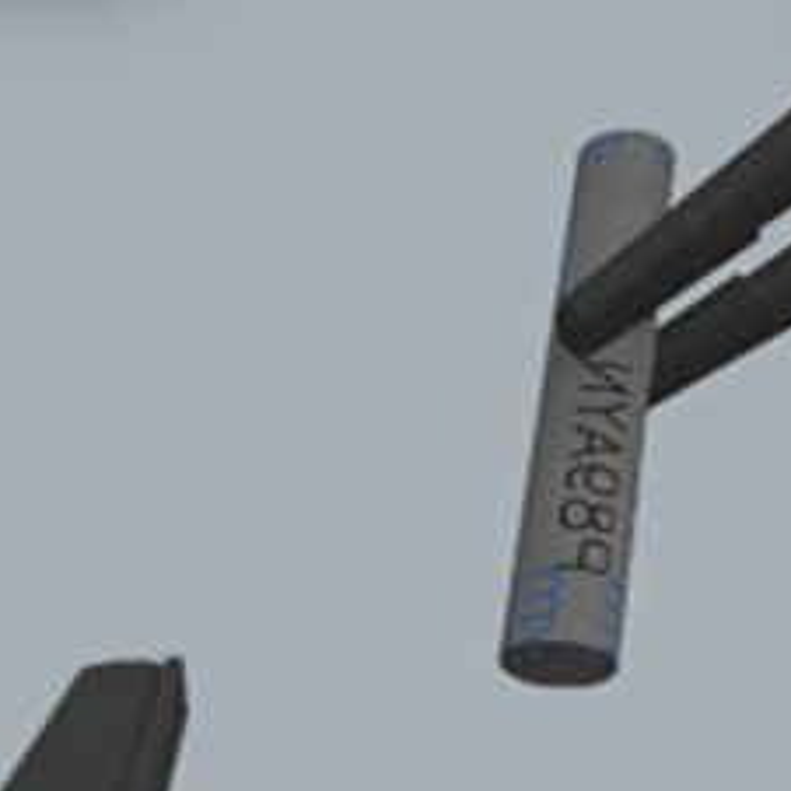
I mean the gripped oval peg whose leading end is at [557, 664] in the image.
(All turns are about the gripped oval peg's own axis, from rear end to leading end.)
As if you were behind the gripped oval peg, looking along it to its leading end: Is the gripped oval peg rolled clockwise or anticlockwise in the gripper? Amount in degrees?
Clockwise, 5°
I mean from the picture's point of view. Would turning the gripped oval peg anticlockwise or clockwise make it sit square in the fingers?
Clockwise
